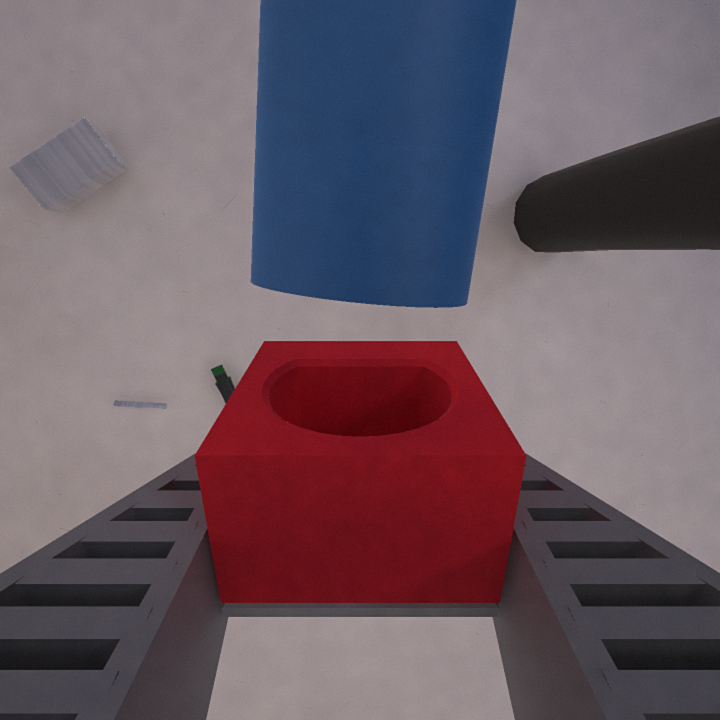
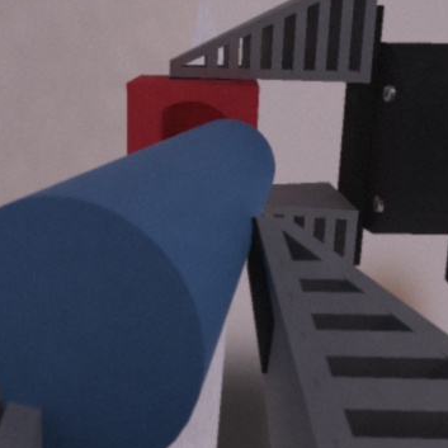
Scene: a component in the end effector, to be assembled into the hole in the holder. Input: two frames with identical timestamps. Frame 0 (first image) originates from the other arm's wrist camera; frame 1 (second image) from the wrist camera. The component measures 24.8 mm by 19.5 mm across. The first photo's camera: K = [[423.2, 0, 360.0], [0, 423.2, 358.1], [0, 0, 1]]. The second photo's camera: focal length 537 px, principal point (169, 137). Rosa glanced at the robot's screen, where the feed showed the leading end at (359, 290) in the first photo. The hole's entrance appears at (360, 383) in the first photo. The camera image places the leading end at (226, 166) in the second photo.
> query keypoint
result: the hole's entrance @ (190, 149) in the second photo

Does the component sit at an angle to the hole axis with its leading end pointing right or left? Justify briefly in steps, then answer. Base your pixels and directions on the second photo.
Leading end at (226, 166)
50 mm back along its center line: (184, 210)
If it were straight, that would be at (225, 241)
The difference has a component of 40.7 px left
At about 5.87 px/mm, that's 40.7 / 5.87 = 6.9 mm
Its tail end leans asin(6.9 / 50) = 8° that way, so its leading end points right
Final answer: right
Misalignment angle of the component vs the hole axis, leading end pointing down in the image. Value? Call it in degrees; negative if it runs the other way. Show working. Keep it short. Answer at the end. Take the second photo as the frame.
Leading end at (226, 166)
50 mm back along its center line: (184, 210)
If it were straight, that would be at (225, 241)
The difference has a component of 28.1 px up in the image
At about 5.54 px/mm, that's 28.1 / 5.54 = 5.1 mm
Its tail end leans asin(5.1 / 50) = 6° that way, so its leading end points down in the image
Final answer: 6
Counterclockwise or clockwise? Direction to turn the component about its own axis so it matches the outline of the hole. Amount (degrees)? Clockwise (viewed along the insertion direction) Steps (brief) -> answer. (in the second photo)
Across its leading end, its midline runs from (216, 120) to (237, 212)
Matched to the hole, that would run from (229, 119) to (224, 212)
So it's rolled about 16° counterclockwise
Final answer: 16 degrees clockwise
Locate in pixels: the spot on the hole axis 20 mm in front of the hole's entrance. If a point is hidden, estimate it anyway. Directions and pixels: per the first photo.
(360, 252)
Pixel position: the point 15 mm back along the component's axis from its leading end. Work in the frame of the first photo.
(373, 151)
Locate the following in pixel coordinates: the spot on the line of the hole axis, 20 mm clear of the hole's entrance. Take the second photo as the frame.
(185, 166)
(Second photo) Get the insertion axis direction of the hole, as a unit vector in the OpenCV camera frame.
[0.11, -0.20, 0.97]
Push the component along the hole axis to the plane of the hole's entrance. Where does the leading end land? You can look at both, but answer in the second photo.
(227, 151)
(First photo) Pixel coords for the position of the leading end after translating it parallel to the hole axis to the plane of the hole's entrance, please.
(359, 418)
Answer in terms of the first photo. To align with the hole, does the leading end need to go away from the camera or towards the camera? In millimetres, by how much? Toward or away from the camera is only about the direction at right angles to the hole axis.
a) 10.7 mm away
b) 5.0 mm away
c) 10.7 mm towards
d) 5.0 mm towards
a
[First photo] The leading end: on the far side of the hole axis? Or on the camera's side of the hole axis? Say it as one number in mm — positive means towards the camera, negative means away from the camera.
10.7
